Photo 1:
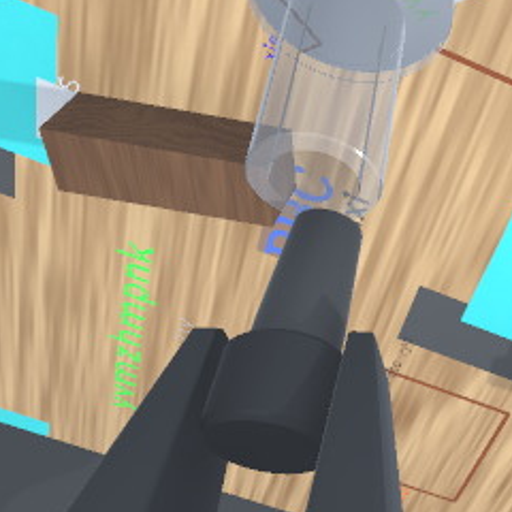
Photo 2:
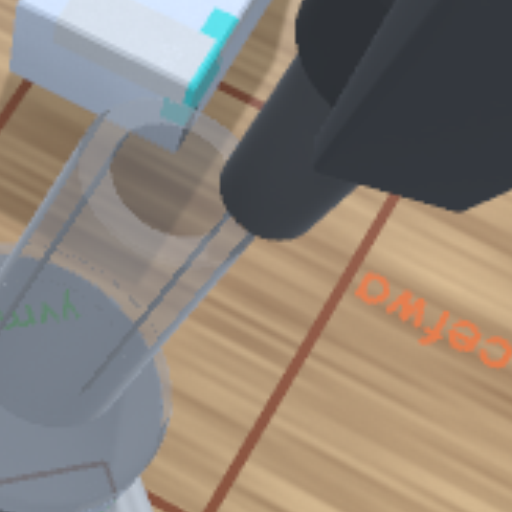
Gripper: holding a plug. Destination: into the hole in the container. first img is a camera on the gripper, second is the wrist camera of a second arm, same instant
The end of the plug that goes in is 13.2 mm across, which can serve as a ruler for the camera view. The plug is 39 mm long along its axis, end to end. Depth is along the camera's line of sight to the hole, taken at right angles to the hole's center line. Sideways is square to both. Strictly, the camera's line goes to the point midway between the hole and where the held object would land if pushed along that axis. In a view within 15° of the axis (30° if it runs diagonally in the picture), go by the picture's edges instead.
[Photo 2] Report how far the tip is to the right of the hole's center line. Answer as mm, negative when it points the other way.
8.6

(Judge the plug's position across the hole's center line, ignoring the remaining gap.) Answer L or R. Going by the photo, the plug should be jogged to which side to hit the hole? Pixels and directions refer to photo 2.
L

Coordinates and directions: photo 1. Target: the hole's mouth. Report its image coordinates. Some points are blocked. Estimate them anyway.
(314, 181)

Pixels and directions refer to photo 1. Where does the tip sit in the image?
(328, 231)

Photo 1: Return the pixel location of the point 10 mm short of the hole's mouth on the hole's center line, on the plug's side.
(304, 232)

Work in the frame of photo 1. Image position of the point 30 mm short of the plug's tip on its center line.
(282, 391)

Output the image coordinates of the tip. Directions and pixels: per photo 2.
(269, 193)

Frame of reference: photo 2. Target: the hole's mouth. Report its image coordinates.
(173, 179)

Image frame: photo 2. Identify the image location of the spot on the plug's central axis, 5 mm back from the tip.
(290, 168)

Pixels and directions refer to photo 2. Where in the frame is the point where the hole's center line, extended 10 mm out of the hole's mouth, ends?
(214, 123)

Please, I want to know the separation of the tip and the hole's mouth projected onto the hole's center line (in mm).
1.8 mm

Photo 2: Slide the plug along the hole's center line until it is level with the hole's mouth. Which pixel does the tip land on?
(261, 202)

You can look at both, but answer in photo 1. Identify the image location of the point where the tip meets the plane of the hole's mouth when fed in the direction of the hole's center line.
(329, 222)

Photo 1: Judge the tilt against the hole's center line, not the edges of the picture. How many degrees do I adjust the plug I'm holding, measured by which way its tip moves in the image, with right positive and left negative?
-4°

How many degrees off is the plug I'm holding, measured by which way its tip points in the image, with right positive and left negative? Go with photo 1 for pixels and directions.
4°
